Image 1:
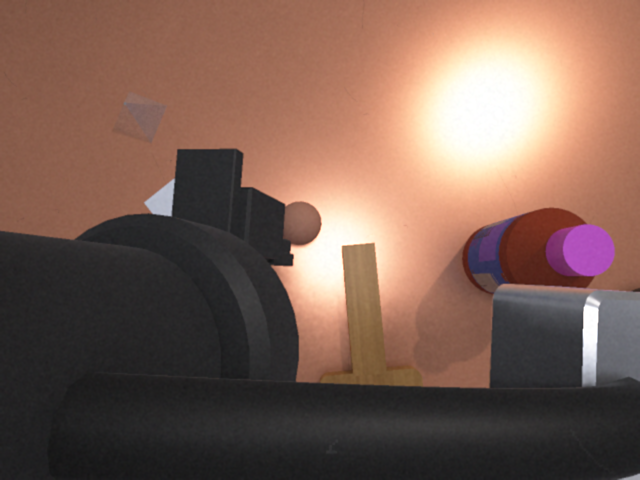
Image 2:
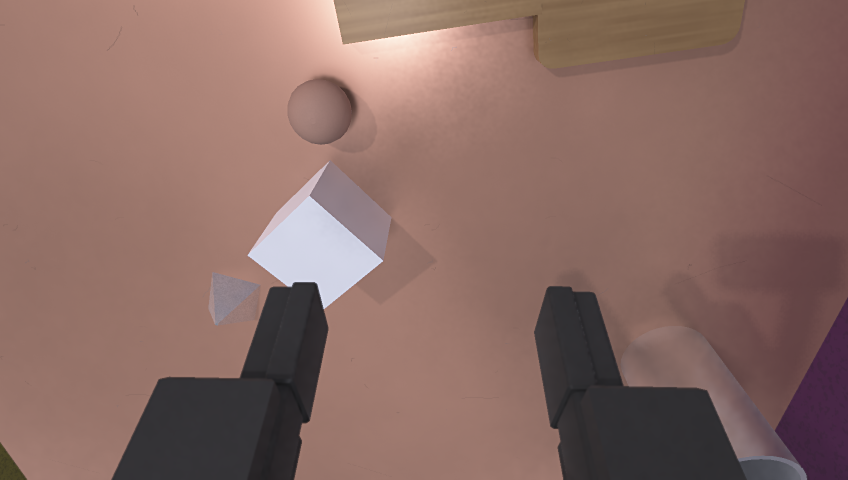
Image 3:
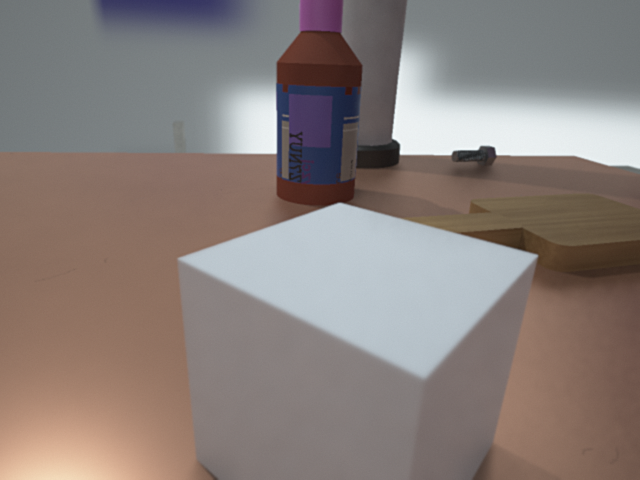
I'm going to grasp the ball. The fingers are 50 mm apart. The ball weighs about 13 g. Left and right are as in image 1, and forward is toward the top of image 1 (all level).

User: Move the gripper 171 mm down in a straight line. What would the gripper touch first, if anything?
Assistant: Nothing
